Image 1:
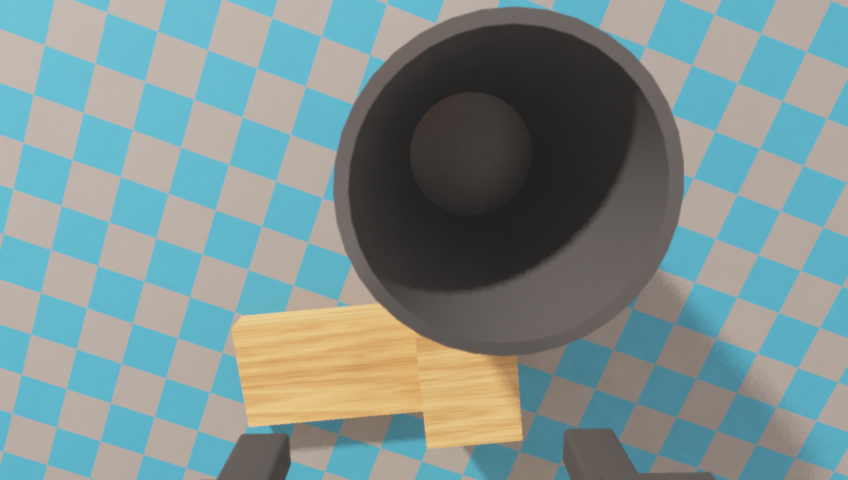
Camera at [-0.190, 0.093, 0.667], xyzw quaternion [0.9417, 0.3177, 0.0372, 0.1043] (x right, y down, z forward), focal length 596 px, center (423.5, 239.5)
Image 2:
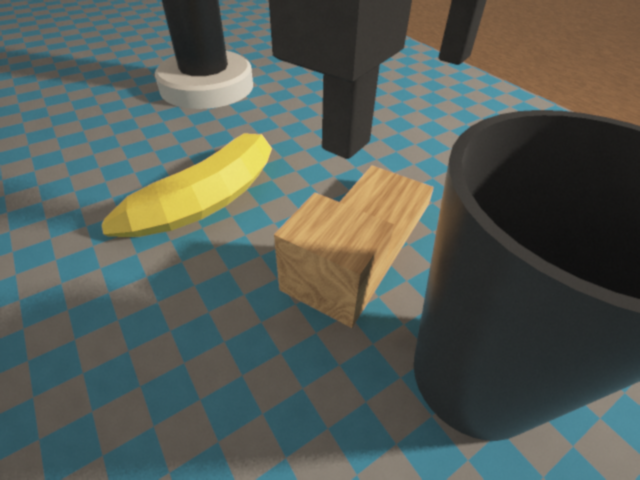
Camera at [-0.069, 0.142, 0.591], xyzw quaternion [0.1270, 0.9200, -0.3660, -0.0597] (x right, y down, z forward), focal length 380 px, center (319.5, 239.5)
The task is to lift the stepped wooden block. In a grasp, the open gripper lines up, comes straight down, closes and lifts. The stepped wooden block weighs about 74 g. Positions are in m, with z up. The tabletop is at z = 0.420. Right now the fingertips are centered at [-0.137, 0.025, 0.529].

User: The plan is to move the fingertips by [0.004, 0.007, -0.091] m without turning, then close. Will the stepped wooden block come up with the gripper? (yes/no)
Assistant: yes

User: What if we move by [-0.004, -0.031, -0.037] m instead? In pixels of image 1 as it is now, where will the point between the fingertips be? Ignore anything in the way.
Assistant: [358, 444]

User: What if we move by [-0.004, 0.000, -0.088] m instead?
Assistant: [416, 318]

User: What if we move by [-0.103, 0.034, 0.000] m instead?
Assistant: [154, 86]

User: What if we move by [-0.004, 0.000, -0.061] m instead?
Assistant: [417, 345]
